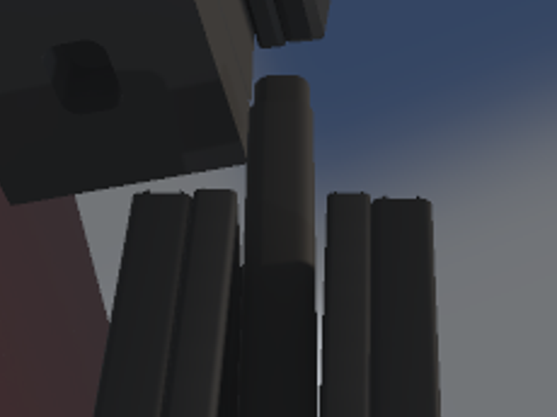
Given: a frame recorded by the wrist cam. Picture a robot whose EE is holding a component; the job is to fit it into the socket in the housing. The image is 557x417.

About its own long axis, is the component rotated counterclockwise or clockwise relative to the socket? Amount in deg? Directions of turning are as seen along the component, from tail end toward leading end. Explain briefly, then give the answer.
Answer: Across its leading end, its midline runs from (254, 103) to (309, 102)
Matched to the socket, that would run from (255, 107) to (308, 98)
So it's rolled about 13° clockwise
Answer: 13° clockwise
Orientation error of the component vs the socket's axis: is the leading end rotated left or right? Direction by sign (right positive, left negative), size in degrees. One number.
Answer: -1
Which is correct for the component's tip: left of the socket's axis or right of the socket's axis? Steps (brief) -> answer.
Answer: Leading end at (282, 103), socket at (83, 78)
Gap along the axis ≈ 0.3 mm
Pushed straight in, it lands at (282, 100)
Its miss has a component of 200.4 px right
Scale that way ≈ 14.96 px/mm
Offset = 200.4 / 14.96 = 13.4 mm
Answer: right
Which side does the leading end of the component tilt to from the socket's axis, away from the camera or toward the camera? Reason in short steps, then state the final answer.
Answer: If it were straight, the component would be seen about 37° from end-on
It's seen about 41° from end-on
Its tail end leans 41 - 37 = 4° away from the camera, so its leading end points toward the camera
Answer: toward
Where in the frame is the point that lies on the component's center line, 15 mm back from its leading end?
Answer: (280, 267)
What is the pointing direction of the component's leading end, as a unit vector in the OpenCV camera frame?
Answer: [-0.01, -0.72, 0.69]
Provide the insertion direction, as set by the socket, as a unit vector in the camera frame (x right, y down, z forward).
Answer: [-0.01, -0.68, 0.74]
